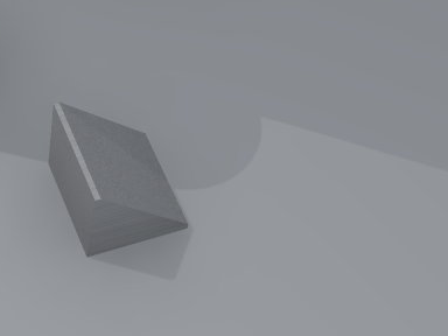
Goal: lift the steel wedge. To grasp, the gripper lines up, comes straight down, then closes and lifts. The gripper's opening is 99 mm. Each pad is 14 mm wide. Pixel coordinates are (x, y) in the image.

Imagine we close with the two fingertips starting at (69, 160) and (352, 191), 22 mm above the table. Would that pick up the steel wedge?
No
